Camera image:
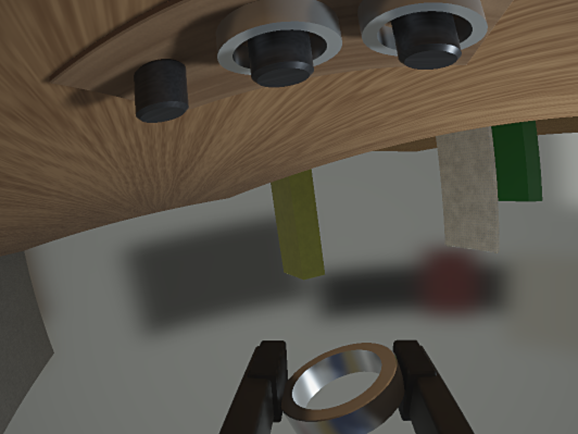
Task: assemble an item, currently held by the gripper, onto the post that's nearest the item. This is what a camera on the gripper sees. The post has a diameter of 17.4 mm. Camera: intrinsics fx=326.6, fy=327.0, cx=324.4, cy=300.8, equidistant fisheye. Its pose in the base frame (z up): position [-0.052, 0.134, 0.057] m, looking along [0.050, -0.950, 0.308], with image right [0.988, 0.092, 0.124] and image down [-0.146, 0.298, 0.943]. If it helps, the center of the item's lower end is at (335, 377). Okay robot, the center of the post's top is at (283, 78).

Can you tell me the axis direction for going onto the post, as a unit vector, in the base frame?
[0.00, 0.00, -1.00]
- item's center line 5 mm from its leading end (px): (342, 390)
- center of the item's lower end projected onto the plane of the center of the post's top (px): (294, 59)
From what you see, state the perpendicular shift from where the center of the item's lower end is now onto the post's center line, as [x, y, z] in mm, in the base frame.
[-3.0, -12.5, 0.0]
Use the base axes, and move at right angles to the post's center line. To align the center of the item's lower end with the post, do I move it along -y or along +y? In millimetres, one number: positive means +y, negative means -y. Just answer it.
-12
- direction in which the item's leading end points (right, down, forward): [-0.38, -0.88, -0.30]
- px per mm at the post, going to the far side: 1.2
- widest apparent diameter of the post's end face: 53 px
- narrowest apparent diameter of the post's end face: 18 px
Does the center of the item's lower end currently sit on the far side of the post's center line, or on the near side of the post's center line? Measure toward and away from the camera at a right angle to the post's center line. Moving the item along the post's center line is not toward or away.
near side
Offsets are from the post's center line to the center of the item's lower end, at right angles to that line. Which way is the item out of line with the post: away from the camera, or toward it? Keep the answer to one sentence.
It is out of line toward the camera.
